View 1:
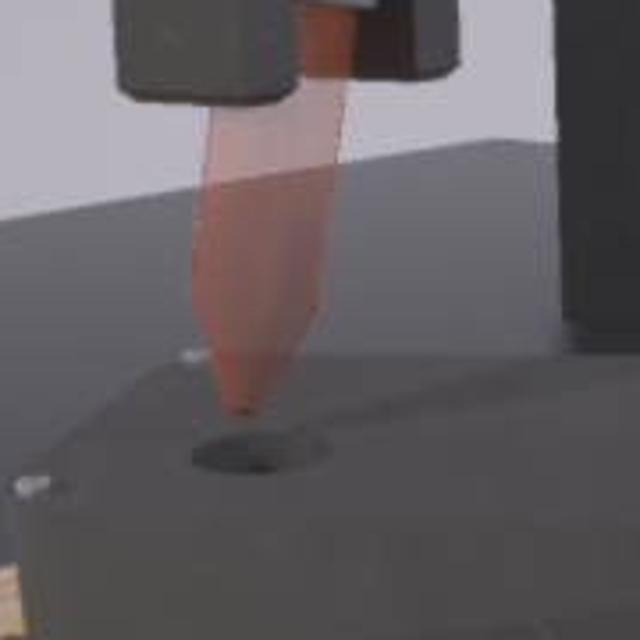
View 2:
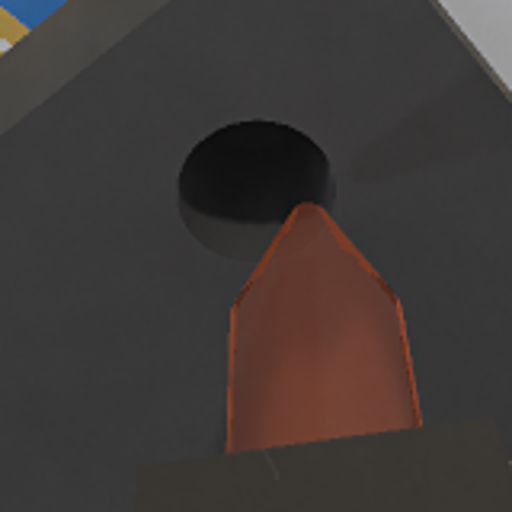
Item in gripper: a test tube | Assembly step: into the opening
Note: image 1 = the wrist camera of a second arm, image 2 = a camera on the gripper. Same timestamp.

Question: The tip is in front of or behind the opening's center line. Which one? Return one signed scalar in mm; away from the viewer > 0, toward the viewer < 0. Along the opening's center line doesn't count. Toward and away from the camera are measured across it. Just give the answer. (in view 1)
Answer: +5

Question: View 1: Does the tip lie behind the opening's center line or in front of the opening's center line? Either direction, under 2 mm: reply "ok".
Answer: behind

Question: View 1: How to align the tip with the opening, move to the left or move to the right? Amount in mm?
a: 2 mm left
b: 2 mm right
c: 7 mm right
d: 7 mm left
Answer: b

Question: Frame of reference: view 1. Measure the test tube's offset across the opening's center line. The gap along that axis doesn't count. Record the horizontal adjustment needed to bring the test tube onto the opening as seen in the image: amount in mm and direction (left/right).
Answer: 2 mm right

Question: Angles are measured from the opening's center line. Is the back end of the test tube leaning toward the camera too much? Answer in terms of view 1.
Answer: No

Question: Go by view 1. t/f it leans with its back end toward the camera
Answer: false

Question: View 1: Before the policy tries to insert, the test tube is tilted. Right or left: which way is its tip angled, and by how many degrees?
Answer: Left, 10 degrees

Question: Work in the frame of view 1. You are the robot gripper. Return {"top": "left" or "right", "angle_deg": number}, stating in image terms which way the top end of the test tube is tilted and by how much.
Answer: {"top": "right", "angle_deg": 10}
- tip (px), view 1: (241, 412)
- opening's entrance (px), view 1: (261, 452)
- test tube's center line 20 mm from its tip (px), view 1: (258, 256)
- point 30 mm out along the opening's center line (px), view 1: (245, 213)
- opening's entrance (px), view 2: (256, 193)
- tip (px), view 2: (308, 218)
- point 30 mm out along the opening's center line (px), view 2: (274, 377)
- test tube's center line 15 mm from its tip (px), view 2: (316, 326)
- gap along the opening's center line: 4 mm
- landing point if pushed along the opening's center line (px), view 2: (305, 200)
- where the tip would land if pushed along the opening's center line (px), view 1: (243, 441)

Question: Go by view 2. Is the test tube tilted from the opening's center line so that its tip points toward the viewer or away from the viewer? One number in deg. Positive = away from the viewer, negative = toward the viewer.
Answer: -10

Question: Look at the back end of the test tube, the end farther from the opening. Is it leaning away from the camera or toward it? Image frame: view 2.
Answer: Away
